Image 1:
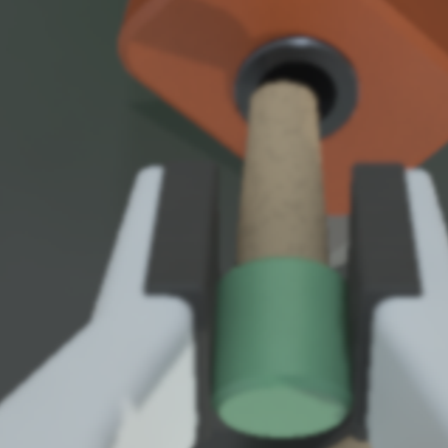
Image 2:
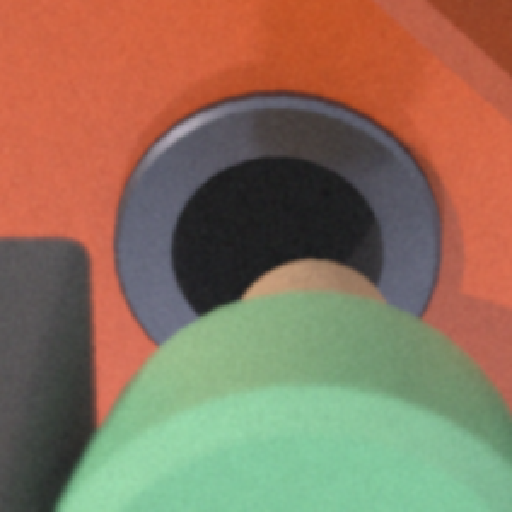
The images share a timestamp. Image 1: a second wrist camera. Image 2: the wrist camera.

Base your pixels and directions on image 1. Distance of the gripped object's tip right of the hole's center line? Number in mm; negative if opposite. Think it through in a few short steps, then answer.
Tip at [283, 102], hole at [296, 94]
Gap along the axis ≈ 5.5 mm
Pushed straight in, it lands at [283, 80]
Its miss has a component of 13.6 px left
Scale that way ≈ 6.91 px/mm
Offset = 13.6 / 6.91 = 2.0 mm
So: -2.0
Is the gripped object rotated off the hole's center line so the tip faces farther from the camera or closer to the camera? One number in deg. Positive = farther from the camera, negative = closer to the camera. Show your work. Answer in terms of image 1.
If it were straight, the gripped object would be seen about 35° from end-on
It's seen about 54° from end-on
Its back end leans 54 - 35 = 19° farther from the camera, so its tip points closer to the camera
So: -19
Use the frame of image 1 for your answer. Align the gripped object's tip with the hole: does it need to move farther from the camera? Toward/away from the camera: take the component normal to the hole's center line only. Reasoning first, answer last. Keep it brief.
Image 1: tip at [283, 102], hole at [296, 94]
Image 2: tip at [313, 346], hole at [277, 254]
Let g be the gap along the axis, d the offset away from image 1's camera, and s the offset to the right in image 1
s ≈ -2.0 mm
In image 1 it looks 1.1 mm out along the axis: 0.57 g + 0.82 d + 0.01 s = 1.1
In image 2 it looks 4.7 mm out along the axis: 0.48 g - 0.88 d + 0.04 s = 4.7
Solving: g = 5.5 mm, d = -2.4 mm
So: yes
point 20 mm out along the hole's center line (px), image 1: [297, 182]
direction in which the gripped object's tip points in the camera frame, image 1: [-0.01, -0.72, 0.69]
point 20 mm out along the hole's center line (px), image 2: [268, 479]
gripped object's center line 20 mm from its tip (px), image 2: [311, 457]
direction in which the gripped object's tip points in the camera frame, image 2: [0.01, 0.07, 1.00]
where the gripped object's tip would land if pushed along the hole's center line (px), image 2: [313, 292]
